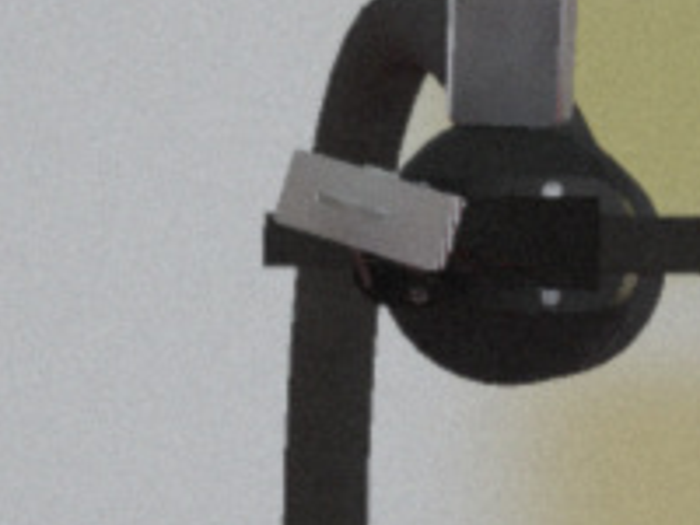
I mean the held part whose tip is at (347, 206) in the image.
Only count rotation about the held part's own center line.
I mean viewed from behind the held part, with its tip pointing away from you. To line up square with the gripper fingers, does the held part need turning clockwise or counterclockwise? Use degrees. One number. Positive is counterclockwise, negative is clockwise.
-17
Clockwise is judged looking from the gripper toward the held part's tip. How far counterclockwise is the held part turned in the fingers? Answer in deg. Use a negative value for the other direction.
17
